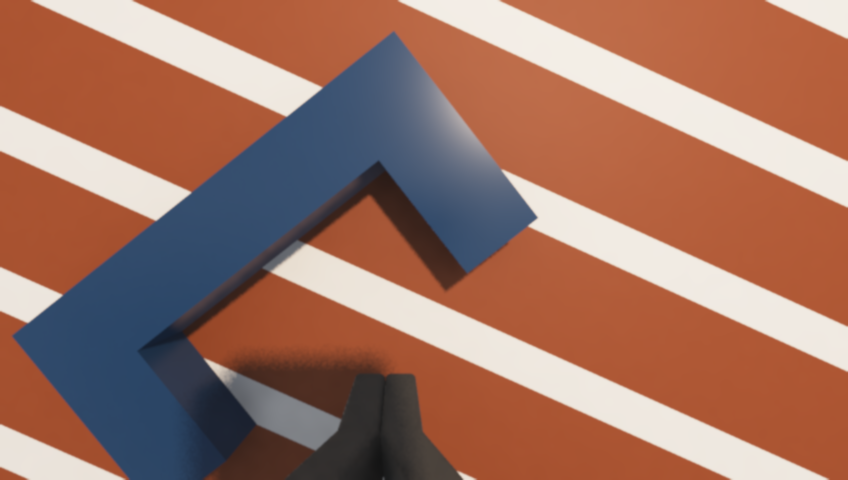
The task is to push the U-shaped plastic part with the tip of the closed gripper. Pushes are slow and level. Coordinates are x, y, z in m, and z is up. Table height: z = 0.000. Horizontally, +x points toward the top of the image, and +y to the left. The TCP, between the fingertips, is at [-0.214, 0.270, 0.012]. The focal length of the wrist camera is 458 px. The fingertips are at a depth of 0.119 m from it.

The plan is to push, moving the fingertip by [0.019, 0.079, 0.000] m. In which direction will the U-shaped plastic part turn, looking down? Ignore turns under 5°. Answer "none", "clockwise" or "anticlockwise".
clockwise
